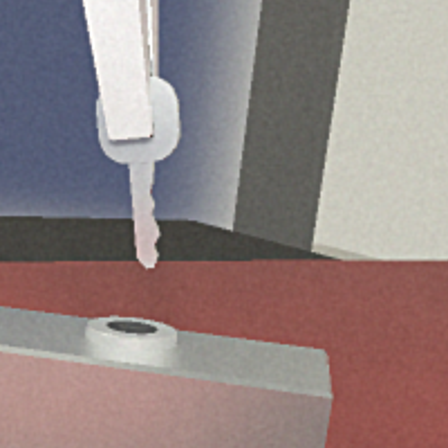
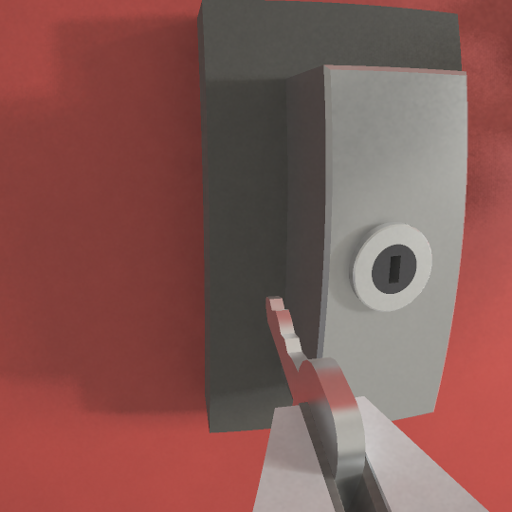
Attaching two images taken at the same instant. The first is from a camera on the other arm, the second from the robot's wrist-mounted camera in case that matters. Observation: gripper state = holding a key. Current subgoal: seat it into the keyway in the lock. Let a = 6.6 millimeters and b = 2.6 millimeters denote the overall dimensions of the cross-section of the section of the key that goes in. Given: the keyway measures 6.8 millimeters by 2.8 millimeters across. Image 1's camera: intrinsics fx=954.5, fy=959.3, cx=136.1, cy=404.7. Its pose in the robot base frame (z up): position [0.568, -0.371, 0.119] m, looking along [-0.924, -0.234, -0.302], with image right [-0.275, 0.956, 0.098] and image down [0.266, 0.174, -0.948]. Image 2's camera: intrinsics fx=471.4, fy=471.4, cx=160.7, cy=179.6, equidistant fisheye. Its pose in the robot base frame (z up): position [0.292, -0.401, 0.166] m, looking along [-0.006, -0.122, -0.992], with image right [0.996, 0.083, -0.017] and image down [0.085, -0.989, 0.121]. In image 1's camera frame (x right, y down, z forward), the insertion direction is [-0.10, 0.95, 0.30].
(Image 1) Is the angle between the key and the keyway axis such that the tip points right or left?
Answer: right
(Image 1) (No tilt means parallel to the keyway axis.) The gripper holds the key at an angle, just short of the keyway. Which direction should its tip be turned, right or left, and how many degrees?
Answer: Left, 11 degrees
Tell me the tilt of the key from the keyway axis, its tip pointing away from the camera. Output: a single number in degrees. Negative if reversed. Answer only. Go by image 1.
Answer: -1
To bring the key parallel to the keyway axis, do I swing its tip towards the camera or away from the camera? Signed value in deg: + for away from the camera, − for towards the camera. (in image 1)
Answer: 1
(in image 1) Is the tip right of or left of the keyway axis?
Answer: right
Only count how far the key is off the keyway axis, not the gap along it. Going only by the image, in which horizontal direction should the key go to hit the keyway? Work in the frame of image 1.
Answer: Leftward
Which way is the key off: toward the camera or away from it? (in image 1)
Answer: Away from the camera, 32.8 mm.
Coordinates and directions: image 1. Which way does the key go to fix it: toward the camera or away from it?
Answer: Toward the camera, 32.8 mm.
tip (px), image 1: (150, 267)
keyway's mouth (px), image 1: (132, 327)
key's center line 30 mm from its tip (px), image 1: (141, 153)
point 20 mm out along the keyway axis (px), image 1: (140, 244)
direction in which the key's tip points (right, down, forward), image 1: [0.09, 0.96, 0.28]
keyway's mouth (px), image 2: (394, 269)
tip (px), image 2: (272, 300)
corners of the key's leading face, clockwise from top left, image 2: (266, 296), (278, 295), (277, 303), (265, 304)
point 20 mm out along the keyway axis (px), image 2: (435, 297)
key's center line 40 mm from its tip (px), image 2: (325, 446)
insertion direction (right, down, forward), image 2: [0.02, -0.12, 0.99]
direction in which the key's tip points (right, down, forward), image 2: [0.00, -0.30, 0.95]
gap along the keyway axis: 9.4 mm
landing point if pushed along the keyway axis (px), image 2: (263, 285)
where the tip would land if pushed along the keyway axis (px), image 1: (147, 301)
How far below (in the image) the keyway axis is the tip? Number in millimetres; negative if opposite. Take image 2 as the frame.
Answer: 2.4
